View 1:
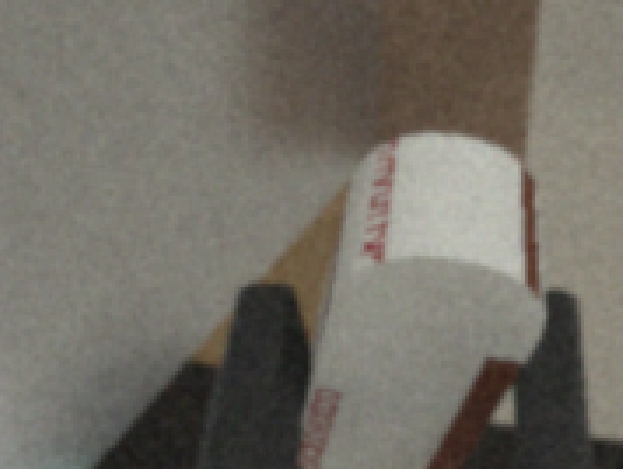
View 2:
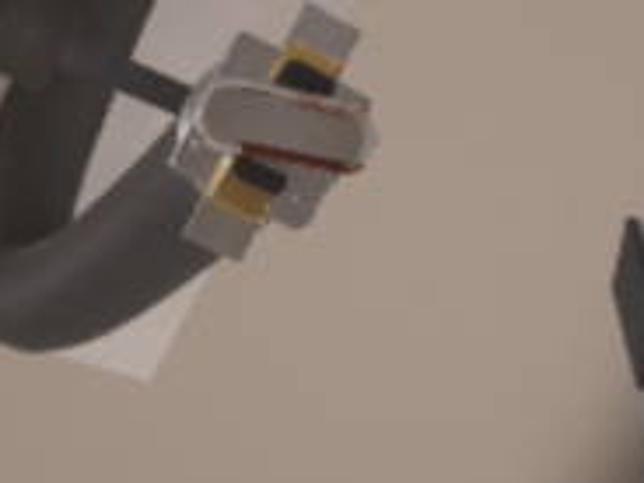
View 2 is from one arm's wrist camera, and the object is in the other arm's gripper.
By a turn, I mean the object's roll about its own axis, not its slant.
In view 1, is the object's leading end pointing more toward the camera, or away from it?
Away
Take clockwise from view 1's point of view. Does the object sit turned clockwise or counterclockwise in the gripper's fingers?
Clockwise
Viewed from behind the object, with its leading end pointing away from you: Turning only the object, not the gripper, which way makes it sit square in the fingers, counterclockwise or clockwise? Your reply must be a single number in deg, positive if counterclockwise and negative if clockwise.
16
